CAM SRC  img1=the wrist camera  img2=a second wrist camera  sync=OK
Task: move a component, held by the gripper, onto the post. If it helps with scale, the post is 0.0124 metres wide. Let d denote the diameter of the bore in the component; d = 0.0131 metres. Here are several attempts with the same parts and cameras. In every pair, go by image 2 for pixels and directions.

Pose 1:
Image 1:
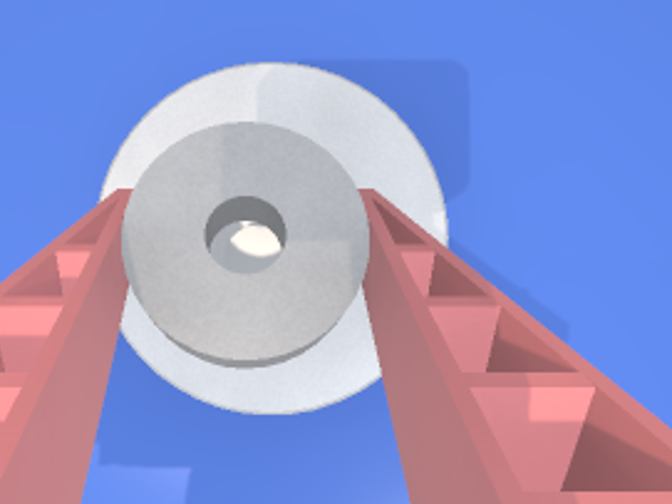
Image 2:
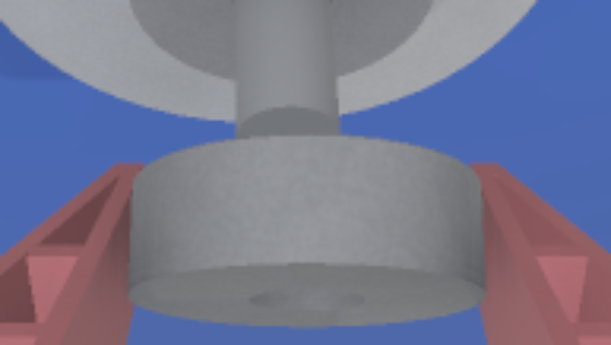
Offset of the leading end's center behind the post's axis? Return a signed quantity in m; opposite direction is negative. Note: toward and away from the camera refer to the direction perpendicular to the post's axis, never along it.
0.0002
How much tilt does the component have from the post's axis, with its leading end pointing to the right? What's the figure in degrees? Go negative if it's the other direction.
3
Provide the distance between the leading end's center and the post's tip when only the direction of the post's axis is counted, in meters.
0.0075 m

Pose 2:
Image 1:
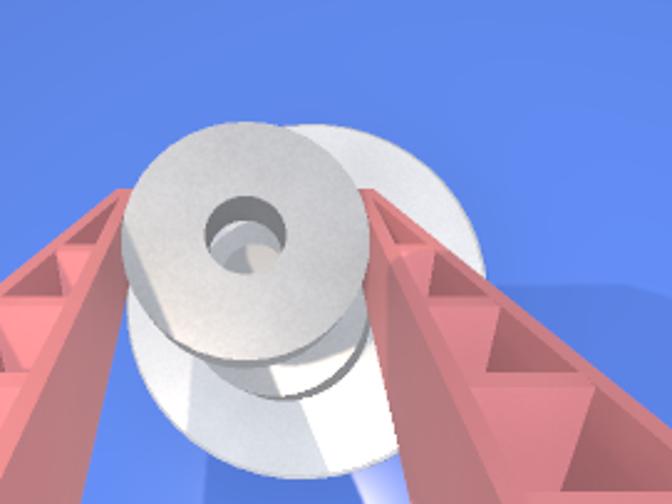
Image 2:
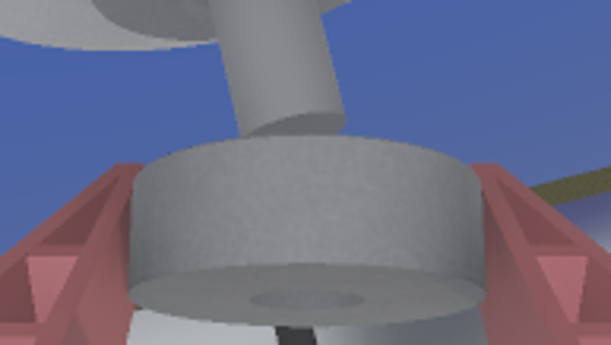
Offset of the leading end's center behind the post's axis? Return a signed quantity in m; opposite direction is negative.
0.0019
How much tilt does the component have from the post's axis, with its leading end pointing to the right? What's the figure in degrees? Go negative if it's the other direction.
13
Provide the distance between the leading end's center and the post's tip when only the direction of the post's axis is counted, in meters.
0.0066 m

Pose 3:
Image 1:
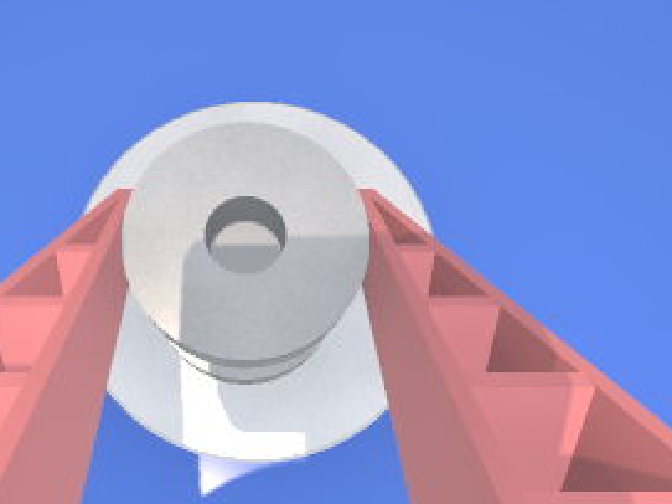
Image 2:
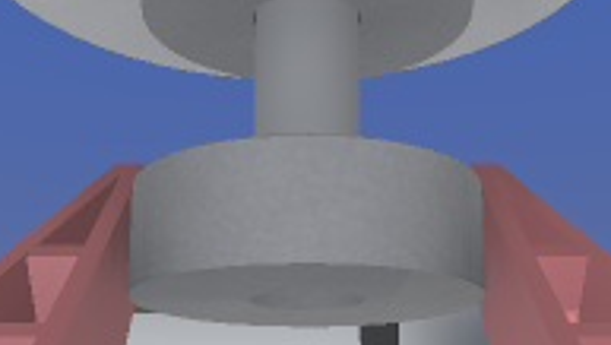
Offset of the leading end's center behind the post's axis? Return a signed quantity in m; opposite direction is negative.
0.0000
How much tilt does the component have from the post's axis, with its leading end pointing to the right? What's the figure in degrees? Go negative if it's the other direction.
0
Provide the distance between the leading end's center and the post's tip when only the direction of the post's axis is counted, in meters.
0.0001 m

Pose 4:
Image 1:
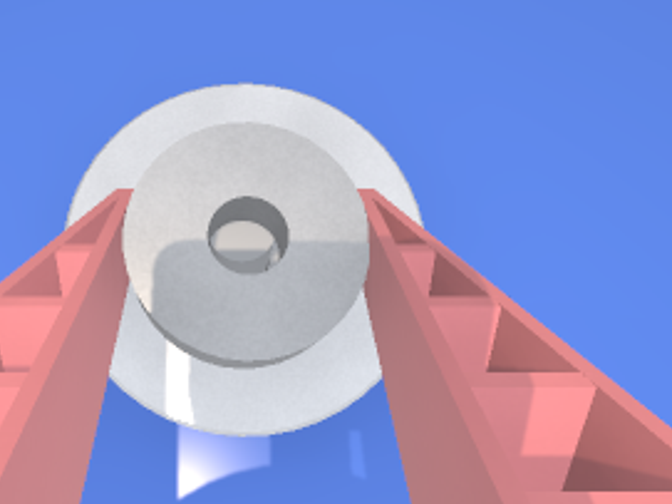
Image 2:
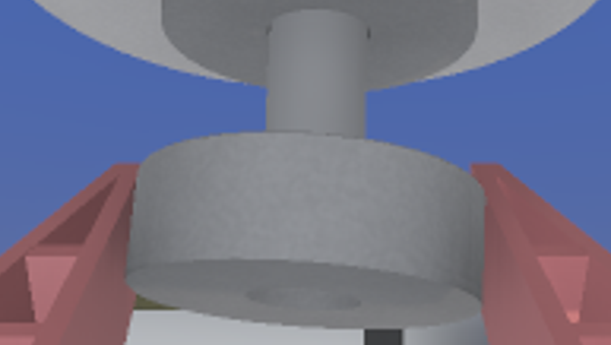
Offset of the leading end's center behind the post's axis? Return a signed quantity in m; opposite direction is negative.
-0.0053
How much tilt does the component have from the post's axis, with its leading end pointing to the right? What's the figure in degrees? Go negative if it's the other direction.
2
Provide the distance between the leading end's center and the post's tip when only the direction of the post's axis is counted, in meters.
0.0009 m

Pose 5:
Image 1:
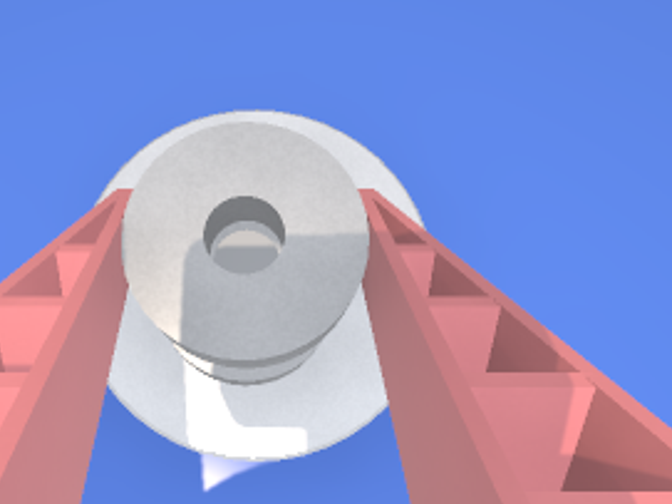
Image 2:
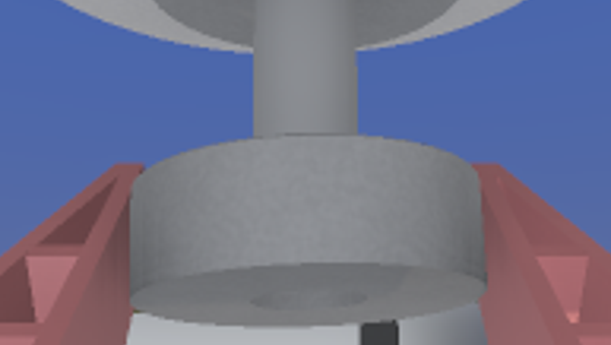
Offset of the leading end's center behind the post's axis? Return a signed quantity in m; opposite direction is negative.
-0.0001
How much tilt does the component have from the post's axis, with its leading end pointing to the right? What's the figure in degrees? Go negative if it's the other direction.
-2
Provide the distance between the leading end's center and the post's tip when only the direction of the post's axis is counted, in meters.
0.0050 m
